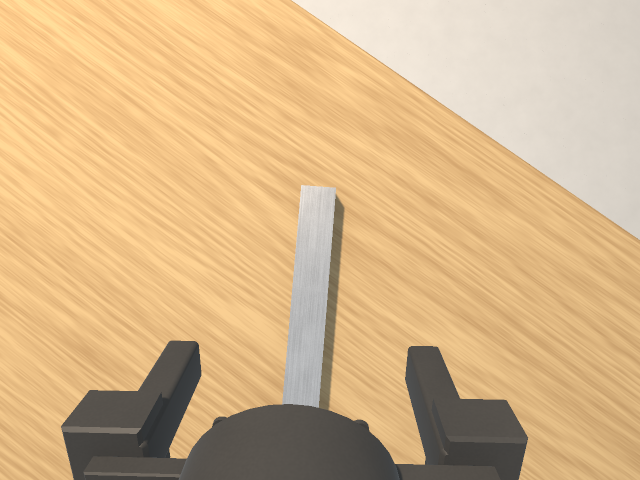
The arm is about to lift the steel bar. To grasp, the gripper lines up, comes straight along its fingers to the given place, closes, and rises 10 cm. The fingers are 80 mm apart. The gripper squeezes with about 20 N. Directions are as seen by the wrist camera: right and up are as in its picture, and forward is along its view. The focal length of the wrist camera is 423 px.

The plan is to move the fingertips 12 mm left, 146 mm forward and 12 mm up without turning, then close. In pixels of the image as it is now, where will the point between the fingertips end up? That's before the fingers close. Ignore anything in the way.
(295, 287)

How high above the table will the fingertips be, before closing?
15 mm

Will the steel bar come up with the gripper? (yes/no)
yes
